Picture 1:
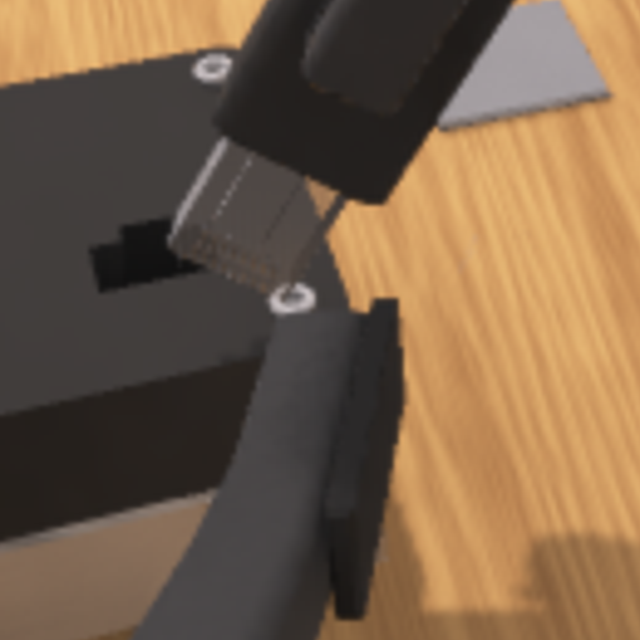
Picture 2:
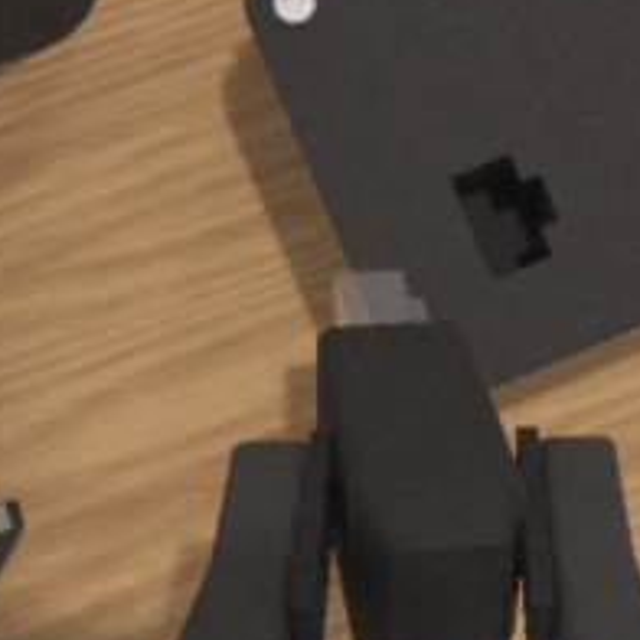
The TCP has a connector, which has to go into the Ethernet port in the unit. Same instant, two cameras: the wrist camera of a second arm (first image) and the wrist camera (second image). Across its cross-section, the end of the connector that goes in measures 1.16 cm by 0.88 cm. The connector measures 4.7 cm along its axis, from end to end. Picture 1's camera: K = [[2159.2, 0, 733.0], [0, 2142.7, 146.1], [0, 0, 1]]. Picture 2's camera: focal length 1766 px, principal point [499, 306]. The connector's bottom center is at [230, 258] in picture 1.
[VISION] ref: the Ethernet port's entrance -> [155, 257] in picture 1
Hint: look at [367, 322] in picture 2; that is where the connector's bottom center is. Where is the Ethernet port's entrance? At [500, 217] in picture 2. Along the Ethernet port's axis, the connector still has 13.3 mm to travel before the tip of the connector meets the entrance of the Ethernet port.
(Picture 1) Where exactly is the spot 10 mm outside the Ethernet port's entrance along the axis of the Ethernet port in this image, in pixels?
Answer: [142, 182]
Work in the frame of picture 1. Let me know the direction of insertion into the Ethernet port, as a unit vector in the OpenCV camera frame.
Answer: [-0.05, 0.77, 0.64]
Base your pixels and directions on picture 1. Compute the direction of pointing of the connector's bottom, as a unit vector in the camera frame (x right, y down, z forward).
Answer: [-0.53, 0.75, 0.40]
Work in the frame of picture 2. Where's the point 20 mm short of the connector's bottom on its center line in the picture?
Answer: [397, 427]
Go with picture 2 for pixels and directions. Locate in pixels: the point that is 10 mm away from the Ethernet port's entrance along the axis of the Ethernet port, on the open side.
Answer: [503, 209]
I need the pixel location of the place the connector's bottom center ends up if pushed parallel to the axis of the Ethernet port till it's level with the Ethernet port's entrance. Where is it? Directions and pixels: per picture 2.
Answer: [373, 325]
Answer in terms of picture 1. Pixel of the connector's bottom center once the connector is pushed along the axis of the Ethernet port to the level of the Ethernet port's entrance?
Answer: [244, 360]
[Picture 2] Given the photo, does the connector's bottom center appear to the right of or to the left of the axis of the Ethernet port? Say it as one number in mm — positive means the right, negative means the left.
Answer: -13.8
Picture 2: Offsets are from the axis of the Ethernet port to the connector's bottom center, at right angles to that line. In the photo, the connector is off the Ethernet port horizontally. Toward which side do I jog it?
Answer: The right side
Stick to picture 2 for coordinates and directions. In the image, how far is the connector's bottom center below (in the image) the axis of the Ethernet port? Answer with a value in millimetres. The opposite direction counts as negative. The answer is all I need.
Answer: 11.7
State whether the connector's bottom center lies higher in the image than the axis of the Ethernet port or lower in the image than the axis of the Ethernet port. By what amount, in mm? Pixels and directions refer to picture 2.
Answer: 11.7 mm lower
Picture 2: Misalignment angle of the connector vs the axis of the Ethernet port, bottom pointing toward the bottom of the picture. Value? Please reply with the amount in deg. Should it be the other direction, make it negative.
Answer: -29.3
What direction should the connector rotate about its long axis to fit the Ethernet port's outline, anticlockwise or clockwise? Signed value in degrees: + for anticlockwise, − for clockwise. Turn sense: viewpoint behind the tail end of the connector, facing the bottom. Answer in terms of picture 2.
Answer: 21.9
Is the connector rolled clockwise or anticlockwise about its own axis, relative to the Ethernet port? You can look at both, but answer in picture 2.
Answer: Clockwise
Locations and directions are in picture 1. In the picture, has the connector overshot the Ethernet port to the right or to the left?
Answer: It has overshot to the right.
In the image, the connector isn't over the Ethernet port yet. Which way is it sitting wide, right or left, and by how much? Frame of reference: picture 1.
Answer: Right, 6.9 mm
